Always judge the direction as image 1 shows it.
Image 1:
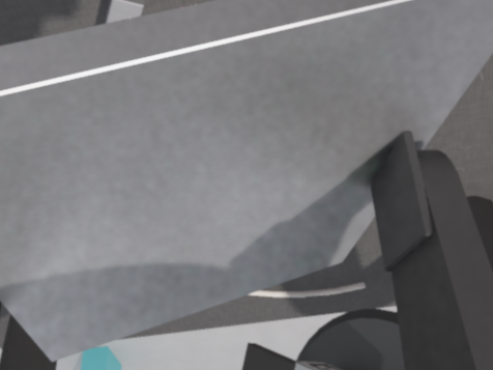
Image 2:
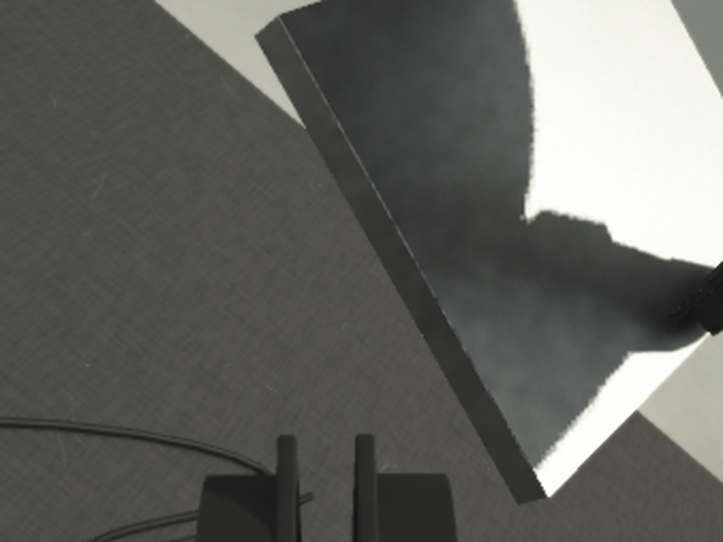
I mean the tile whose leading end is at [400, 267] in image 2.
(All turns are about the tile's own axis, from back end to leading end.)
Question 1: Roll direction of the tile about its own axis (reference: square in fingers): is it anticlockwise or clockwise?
anticlockwise
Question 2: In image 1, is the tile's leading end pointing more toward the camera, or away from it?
away
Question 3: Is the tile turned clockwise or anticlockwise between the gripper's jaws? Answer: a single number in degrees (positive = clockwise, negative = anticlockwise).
-18
